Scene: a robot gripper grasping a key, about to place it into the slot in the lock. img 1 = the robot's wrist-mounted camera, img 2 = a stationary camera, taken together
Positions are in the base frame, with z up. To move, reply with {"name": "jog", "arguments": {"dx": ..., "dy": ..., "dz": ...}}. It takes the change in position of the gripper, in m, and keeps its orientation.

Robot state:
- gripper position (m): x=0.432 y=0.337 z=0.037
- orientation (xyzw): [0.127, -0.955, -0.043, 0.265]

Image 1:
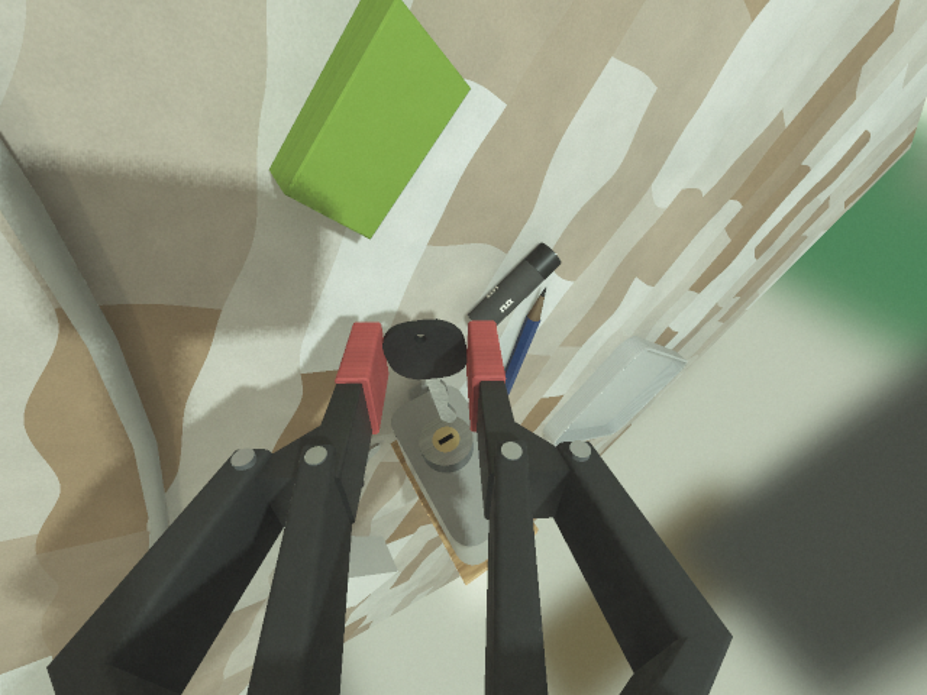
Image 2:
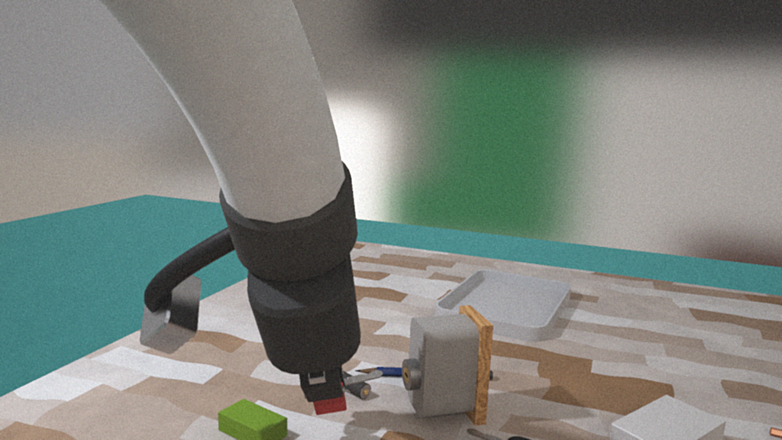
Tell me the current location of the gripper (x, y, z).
x=0.432 y=0.337 z=0.037

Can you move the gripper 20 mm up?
{"name": "jog", "arguments": {"dx": 0.000, "dy": 0.000, "dz": 0.020}}
